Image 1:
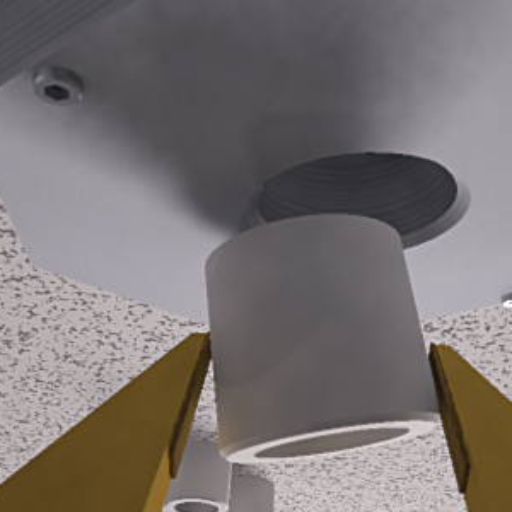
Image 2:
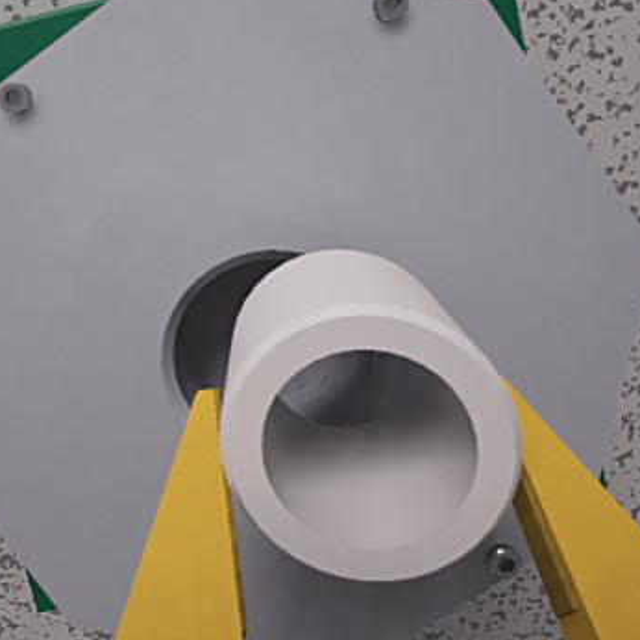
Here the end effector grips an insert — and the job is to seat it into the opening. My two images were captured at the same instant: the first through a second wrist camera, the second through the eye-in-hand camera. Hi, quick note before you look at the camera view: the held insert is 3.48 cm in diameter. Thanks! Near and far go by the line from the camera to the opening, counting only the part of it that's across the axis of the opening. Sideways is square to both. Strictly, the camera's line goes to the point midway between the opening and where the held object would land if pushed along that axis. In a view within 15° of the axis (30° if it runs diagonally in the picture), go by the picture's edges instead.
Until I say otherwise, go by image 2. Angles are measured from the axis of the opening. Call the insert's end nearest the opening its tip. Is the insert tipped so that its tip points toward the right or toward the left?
Its tip points toward the right.

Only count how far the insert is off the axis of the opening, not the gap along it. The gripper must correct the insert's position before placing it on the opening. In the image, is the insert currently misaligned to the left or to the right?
To the right

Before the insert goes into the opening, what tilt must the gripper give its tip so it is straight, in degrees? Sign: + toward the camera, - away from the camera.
+3°

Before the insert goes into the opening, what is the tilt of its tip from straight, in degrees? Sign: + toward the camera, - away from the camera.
-3°
